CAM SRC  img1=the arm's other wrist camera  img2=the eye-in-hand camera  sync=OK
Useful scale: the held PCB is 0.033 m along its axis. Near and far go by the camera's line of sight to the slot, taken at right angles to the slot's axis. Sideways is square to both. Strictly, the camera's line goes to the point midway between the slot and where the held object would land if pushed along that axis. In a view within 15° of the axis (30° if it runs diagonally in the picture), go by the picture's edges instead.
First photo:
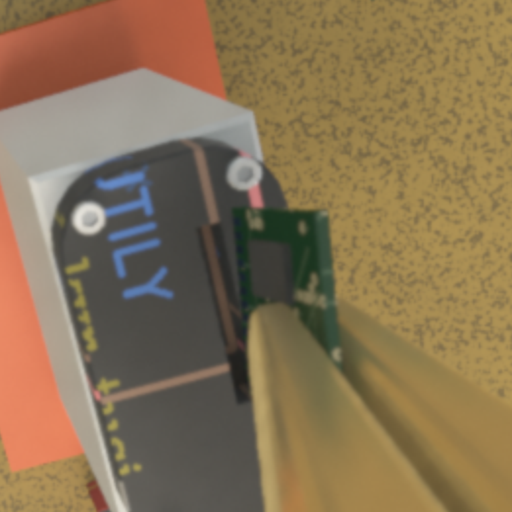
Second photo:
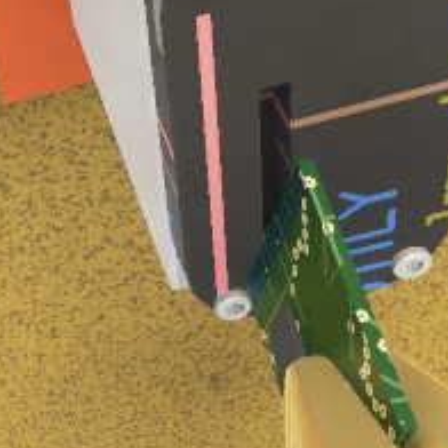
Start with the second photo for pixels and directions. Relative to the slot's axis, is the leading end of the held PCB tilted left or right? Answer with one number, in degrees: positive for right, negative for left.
4

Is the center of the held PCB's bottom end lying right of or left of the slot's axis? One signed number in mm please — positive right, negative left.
-2.5

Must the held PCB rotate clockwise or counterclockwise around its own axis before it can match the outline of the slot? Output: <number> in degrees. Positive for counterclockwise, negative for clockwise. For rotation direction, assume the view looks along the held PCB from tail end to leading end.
10

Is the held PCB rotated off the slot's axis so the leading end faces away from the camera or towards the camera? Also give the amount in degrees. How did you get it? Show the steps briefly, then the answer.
If it were straight, the held PCB would be seen about 50° from end-on
It's seen about 62° from end-on
Its tail end leans 62 - 50 = 12° away from the camera, so its leading end points towards the camera
Answer: 12 degrees towards

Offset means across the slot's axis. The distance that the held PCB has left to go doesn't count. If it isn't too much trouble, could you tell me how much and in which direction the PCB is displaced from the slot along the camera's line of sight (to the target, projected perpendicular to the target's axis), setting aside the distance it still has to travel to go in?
2.8 mm away from the camera

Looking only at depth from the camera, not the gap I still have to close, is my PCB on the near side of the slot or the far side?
It's on the far side.
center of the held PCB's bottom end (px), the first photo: [245, 300]
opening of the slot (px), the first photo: [229, 314]
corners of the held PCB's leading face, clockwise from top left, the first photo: [231, 207], [242, 206], [259, 392], [248, 393]
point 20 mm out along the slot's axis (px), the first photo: [278, 363]
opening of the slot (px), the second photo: [277, 179]
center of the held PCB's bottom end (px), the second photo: [275, 225]
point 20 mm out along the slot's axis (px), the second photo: [336, 301]
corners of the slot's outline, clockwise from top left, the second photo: [259, 91], [291, 83], [292, 255], [264, 262]
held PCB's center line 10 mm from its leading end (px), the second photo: [301, 297]
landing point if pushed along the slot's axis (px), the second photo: [263, 201]
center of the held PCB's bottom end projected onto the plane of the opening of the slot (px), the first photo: [235, 291]
